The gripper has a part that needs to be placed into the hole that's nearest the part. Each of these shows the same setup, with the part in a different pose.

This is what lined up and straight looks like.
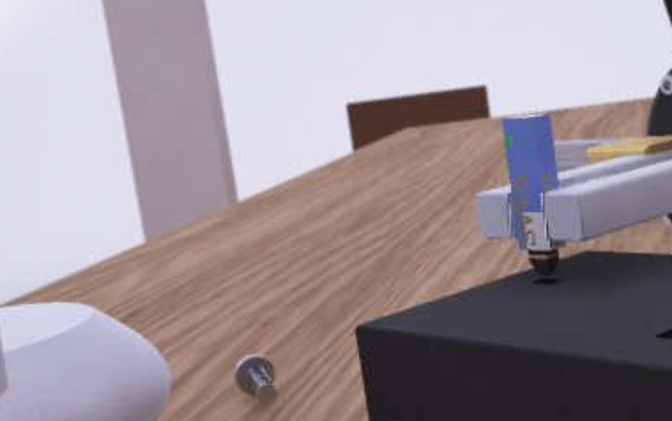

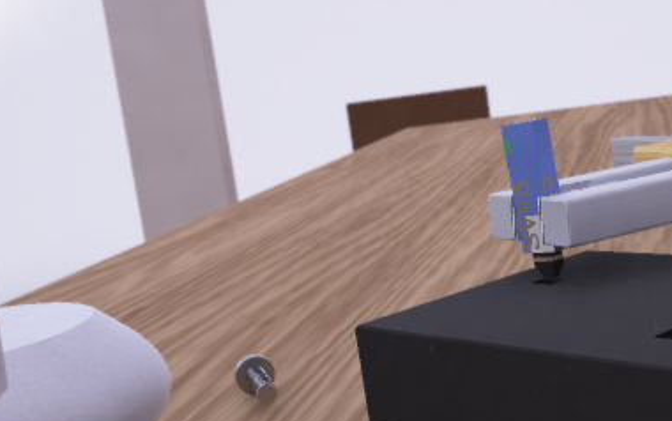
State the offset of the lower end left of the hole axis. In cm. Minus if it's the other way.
-0.11

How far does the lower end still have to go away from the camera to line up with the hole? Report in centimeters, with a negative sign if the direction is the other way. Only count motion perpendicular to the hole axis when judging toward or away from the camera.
-0.28

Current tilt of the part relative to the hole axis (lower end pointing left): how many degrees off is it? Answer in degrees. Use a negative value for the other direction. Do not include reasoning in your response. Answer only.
-3

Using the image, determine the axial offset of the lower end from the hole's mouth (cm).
0.02

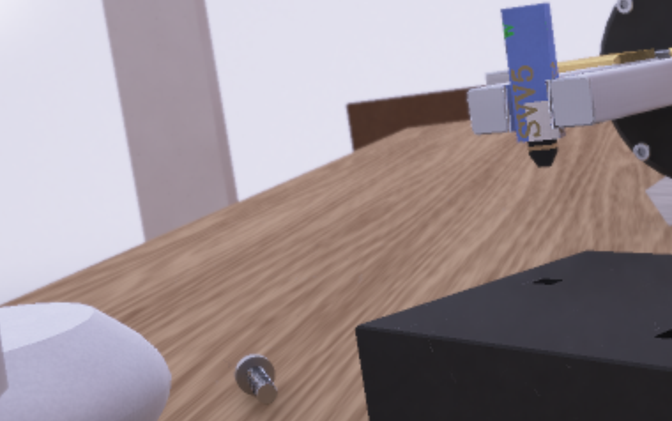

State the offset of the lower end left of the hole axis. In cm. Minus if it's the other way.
-0.27

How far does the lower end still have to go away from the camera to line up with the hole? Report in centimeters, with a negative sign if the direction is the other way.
-0.26

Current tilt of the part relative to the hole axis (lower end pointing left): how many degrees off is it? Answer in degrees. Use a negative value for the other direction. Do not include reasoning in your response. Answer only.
0

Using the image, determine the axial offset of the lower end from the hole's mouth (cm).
2.36

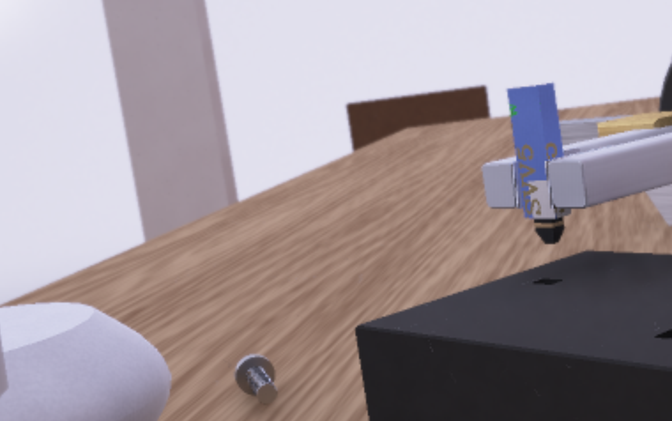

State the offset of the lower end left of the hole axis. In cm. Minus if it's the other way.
-0.20

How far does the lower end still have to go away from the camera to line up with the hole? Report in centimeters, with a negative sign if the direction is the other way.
-0.22

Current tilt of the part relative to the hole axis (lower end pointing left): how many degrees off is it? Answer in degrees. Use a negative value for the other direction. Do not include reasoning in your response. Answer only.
-1

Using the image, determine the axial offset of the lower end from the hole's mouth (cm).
0.75

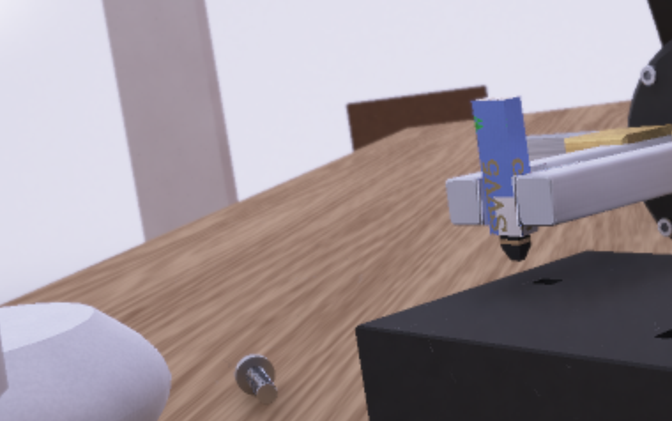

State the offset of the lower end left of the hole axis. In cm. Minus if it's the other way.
0.53

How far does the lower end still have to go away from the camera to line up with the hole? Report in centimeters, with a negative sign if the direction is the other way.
0.51

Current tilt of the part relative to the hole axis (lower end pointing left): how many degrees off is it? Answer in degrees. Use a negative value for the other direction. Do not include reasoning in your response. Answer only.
0

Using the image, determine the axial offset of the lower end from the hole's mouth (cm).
0.62

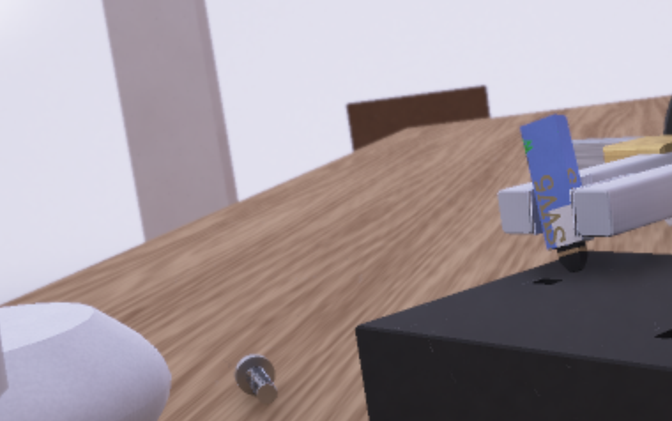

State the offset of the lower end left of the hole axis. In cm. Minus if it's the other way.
-0.64

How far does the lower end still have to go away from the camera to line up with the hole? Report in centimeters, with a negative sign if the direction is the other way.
-0.42

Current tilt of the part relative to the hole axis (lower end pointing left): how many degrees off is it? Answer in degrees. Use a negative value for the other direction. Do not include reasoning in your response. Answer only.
-5

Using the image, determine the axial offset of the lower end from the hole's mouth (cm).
0.06

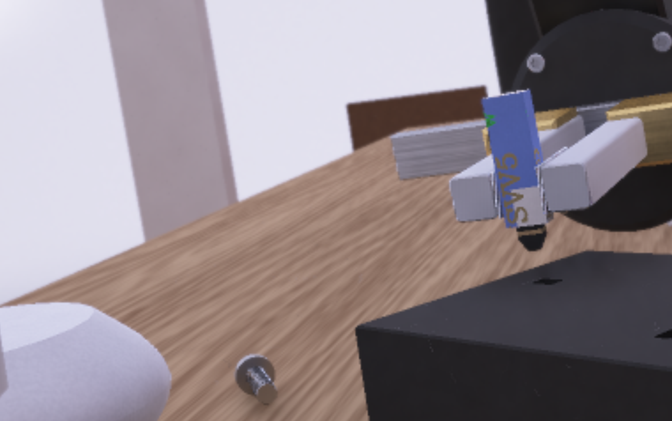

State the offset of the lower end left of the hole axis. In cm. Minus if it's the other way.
0.16

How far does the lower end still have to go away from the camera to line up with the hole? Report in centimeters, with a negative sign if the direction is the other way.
-0.21

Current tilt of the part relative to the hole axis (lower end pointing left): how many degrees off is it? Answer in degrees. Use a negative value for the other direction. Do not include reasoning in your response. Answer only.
-3

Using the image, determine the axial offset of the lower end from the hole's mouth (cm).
0.65

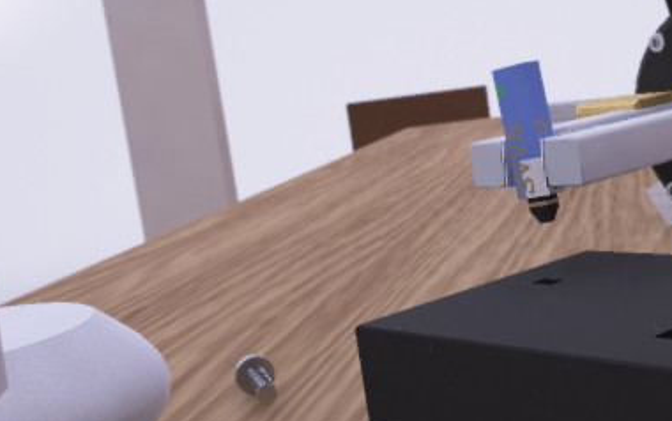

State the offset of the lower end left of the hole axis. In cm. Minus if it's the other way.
-0.16

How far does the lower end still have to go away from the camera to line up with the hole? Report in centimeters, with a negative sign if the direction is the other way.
-0.16

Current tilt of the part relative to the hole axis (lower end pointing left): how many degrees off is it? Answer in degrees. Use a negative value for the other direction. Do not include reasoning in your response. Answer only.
-4

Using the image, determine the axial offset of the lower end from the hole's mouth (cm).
1.21
